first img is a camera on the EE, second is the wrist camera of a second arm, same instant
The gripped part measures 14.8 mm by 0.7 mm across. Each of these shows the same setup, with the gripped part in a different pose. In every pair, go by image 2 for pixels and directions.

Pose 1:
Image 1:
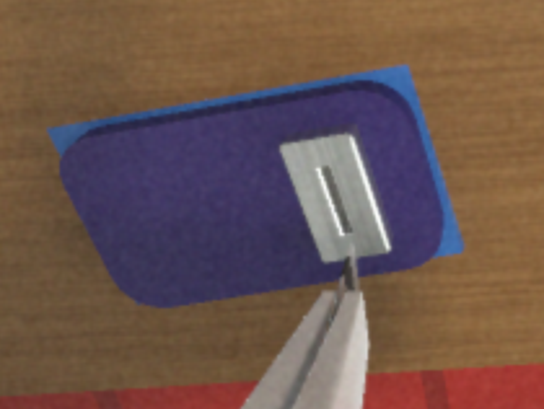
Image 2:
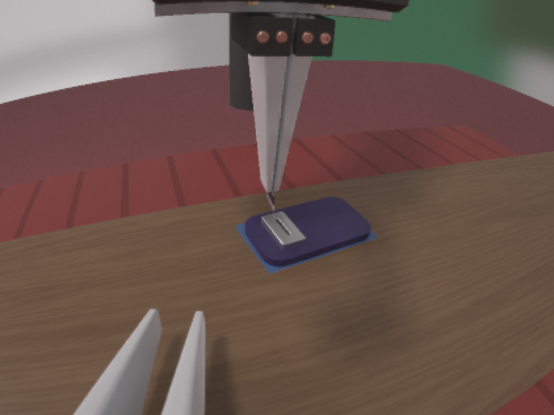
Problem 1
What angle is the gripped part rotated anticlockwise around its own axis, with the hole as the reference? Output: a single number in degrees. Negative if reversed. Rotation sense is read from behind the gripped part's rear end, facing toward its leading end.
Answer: -11
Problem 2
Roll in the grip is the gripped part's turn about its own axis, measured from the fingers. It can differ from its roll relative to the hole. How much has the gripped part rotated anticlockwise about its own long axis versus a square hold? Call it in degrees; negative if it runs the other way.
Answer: 0
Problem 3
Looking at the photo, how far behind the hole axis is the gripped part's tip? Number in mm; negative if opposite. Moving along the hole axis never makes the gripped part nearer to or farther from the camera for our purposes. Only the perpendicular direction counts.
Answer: 8.7
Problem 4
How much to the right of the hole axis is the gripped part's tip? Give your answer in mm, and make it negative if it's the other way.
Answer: -8.1
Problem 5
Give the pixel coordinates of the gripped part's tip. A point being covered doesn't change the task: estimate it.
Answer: (270, 203)
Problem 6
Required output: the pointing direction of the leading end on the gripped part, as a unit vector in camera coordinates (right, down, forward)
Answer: [0.00, 0.78, 0.63]

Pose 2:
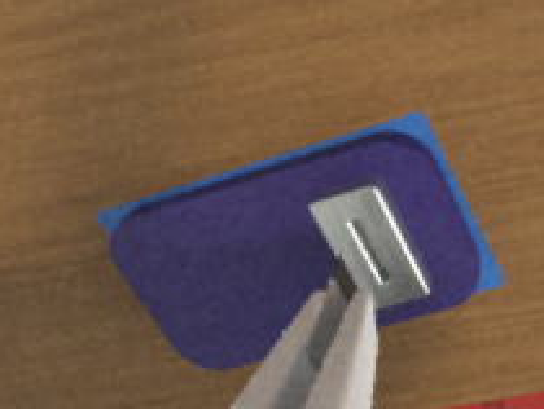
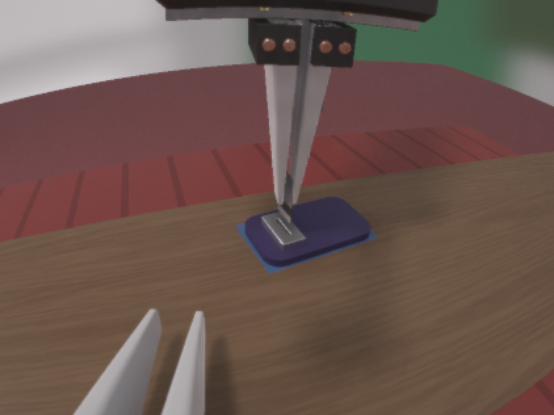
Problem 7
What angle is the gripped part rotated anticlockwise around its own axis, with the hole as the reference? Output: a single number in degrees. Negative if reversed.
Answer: 0
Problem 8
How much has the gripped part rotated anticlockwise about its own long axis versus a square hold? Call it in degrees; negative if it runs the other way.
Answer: 19
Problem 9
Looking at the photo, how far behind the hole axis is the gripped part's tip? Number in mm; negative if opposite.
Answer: -0.6
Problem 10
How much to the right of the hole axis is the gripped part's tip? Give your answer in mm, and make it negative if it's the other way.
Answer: 0.3
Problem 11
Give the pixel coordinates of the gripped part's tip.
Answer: (284, 215)
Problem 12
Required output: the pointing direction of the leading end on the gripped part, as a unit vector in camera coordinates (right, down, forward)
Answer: [-0.03, 0.78, 0.62]
